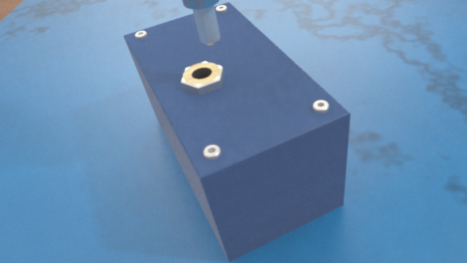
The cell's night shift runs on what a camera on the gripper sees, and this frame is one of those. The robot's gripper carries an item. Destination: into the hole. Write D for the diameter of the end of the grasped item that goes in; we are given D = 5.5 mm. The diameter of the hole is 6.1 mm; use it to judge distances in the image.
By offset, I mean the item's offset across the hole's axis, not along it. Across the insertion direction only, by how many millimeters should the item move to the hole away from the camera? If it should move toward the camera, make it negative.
+1.3 mm
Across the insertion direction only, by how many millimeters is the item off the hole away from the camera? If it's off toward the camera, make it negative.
-1.3 mm
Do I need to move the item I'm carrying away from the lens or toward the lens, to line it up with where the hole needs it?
I need to move it away from the lens.
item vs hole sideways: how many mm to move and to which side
4.6 mm, left
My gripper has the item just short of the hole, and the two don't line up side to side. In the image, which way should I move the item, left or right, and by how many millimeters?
Left, 4.6 mm
